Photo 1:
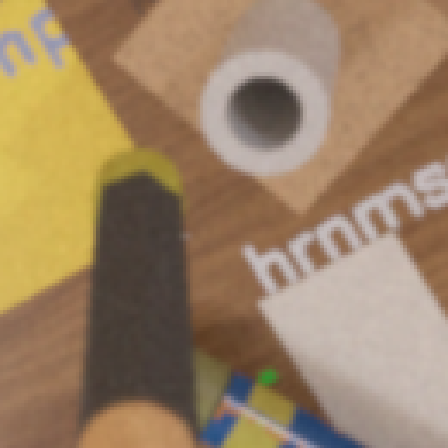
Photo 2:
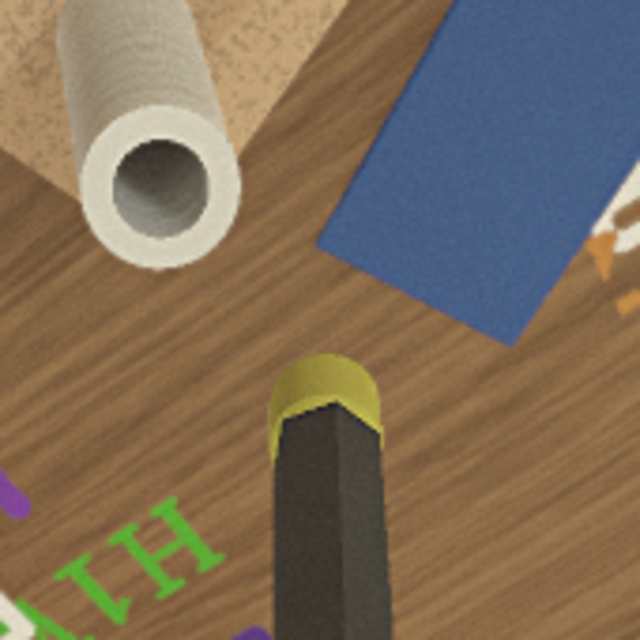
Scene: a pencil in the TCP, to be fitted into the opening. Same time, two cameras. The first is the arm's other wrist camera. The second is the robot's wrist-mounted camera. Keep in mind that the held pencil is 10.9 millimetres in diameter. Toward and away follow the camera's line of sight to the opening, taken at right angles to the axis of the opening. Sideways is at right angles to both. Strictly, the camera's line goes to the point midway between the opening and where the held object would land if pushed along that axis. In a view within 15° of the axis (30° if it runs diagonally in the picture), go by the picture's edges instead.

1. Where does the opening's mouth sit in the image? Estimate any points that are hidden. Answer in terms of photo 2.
x=161, y=189
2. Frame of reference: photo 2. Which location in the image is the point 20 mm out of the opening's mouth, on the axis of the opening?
x=179, y=271
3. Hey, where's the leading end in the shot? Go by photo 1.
x=137, y=189
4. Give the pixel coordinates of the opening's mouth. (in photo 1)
x=264, y=113
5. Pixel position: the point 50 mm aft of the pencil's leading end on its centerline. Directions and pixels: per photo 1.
x=137, y=352
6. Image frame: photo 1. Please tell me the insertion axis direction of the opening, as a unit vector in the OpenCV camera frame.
[0.14, -0.19, 0.97]
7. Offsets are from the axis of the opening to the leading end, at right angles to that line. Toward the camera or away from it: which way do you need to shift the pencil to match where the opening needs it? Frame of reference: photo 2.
Toward
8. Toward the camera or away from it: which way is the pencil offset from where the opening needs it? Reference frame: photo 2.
Away
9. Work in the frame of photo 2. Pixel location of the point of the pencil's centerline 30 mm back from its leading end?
x=330, y=582
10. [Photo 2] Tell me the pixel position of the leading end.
x=324, y=400
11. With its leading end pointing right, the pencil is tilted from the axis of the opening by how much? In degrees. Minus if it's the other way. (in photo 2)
8
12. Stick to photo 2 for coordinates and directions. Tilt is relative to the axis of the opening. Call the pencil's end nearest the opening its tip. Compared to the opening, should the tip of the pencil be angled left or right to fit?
Left.
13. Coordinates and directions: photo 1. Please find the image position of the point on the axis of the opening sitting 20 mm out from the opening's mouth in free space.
x=252, y=151
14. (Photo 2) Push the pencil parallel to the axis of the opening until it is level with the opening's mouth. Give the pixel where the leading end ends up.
x=261, y=199
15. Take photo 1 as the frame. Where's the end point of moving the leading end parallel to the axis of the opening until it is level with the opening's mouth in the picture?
x=184, y=97
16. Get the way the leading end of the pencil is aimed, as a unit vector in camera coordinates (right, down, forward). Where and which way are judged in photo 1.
[-0.01, -0.19, 0.98]
